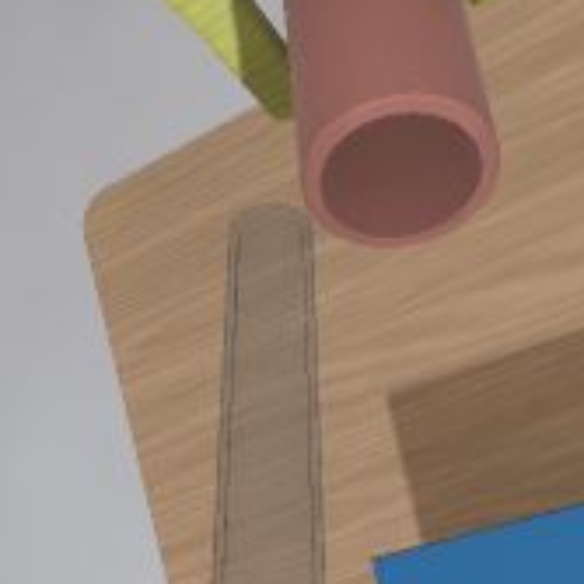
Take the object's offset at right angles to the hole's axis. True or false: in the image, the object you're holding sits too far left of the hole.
True
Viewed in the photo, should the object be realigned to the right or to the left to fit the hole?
Right
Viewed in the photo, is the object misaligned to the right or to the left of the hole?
Left
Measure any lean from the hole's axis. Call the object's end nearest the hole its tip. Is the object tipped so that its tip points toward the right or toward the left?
Its tip points toward the right.
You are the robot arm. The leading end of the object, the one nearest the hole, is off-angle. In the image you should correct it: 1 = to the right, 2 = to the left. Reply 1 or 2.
2
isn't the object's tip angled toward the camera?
yes
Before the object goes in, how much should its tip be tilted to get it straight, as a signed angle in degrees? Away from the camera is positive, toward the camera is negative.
+11°
